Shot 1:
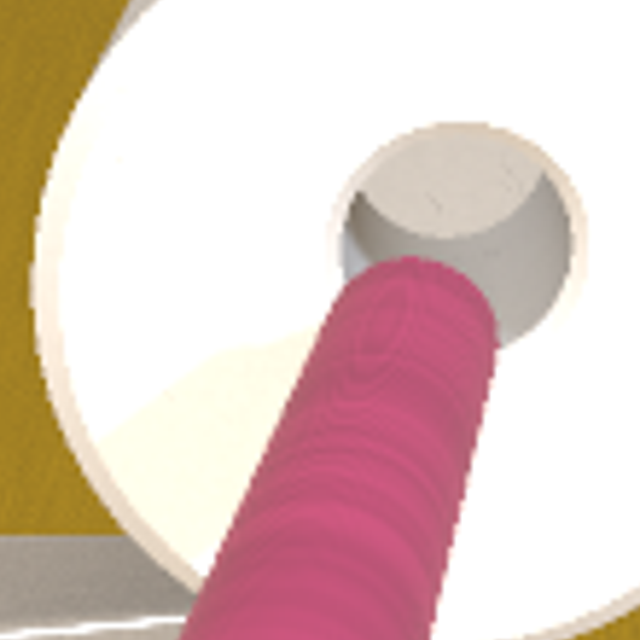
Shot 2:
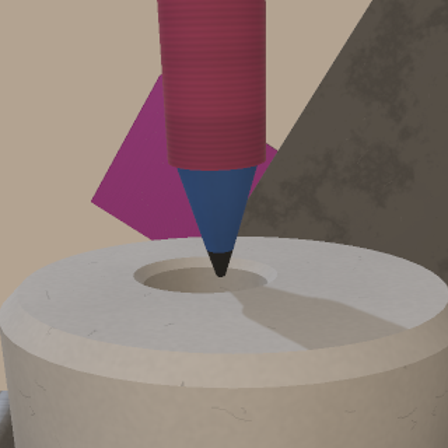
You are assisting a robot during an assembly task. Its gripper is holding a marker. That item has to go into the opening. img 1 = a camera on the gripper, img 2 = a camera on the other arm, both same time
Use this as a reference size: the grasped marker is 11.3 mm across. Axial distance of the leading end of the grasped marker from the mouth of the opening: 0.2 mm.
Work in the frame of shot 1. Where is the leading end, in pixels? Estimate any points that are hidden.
(430, 286)
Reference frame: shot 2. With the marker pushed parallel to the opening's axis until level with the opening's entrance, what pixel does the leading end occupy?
(220, 277)
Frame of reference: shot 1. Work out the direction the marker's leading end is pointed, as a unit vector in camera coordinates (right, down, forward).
[0.22, -0.40, 0.89]
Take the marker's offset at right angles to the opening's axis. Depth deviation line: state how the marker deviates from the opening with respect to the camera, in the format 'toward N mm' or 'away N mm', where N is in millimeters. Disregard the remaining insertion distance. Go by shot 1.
away 2 mm
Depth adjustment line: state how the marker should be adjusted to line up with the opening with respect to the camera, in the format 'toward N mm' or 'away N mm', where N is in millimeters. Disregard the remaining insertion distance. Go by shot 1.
toward 2 mm
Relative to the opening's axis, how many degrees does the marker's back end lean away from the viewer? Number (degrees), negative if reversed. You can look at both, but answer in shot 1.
-1
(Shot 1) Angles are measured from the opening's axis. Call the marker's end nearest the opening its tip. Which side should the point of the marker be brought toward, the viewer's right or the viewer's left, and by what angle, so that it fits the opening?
The viewer's left, 6°
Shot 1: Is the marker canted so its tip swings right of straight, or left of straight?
Right
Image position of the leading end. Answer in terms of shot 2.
(220, 275)
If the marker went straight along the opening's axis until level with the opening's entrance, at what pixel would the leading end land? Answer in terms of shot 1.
(430, 285)
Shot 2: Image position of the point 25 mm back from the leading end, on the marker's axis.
(213, 56)
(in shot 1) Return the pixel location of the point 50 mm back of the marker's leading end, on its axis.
(343, 535)
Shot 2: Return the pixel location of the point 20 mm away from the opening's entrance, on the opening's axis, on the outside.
(203, 106)
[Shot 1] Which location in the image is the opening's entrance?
(455, 253)
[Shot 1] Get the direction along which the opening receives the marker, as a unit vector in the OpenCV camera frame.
[0.12, -0.41, 0.90]
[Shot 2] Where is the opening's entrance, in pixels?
(205, 273)
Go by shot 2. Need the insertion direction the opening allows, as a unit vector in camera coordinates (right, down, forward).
[0.00, 0.94, 0.35]
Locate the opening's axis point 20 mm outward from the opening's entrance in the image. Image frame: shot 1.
(461, 338)
